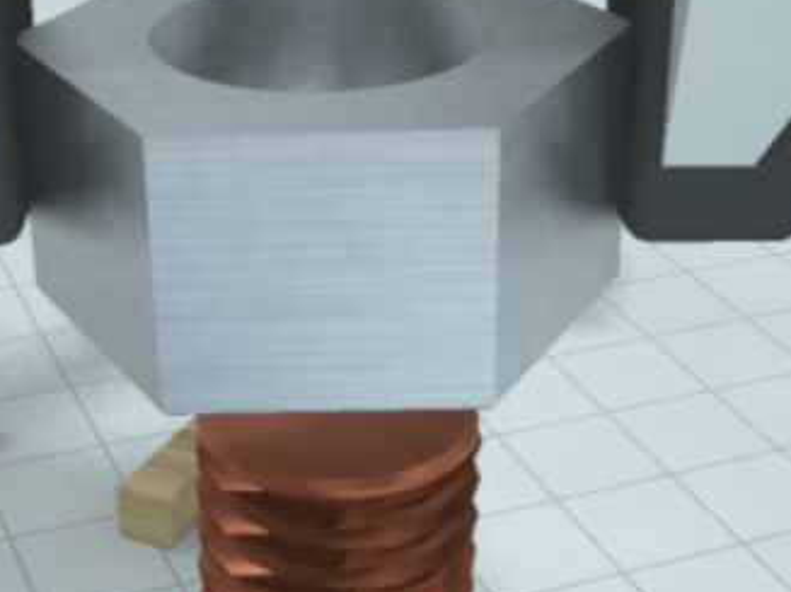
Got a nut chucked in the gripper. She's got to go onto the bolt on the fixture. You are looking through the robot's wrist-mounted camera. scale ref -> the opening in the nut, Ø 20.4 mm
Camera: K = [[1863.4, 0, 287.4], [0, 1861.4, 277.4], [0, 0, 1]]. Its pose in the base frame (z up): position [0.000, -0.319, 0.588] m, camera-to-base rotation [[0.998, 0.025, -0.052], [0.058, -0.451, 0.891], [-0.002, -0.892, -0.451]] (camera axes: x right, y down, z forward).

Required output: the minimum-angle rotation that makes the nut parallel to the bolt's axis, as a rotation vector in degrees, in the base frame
[0, 2, 0]
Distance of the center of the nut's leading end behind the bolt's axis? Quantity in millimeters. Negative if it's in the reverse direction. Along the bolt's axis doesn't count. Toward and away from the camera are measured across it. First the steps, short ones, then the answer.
Leading end at (326, 284), bolt at (337, 406)
Gap along the axis ≈ 11.1 mm
Pushed straight on, it lands at (325, 434)
Its miss has a component of 28.2 px toward the viewer
Scale that way ≈ 7.73 px/mm
Offset = 28.2 / 7.73 = 3.6 mm
Final answer: -3.6
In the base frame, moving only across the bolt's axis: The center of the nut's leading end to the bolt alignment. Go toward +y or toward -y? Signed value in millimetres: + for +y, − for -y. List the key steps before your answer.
Move to the right ≈ 0.8 mm, along [1.00, 0.03, 0.00]
Move away from the viewer ≈ 3.7 mm, along [-0.03, 1.00, 0.00]
y: 0.8 × 0.03 + 3.7 × 1.0 = 3.7 mm
Final answer: 3.7
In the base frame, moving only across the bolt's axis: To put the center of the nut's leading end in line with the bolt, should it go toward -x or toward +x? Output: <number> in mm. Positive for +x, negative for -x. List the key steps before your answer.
Move to the right ≈ 0.8 mm, along [1.00, 0.03, 0.00]
Move away from the viewer ≈ 3.7 mm, along [-0.03, 1.00, 0.00]
x: 0.8 × 1.0 + 3.7 × -0.03 = 0.7 mm
Final answer: 0.7
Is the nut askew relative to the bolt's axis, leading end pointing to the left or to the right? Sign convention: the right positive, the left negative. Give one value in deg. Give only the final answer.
2
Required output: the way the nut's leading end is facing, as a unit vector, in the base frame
[0.03, 0.00, -1.00]
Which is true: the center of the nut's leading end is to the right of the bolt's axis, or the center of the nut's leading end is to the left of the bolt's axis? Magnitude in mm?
Left, 0.8 mm
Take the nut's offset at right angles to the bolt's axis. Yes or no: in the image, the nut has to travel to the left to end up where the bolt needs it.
No
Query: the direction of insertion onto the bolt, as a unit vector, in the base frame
[0.00, 0.00, -1.00]
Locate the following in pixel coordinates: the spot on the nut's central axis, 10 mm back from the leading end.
(323, 139)
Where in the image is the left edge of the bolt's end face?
(205, 404)
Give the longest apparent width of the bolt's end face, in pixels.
266 px
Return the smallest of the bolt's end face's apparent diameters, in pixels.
136 px
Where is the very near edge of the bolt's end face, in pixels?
(337, 479)
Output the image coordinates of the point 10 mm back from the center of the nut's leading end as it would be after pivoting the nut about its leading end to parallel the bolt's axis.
(327, 139)
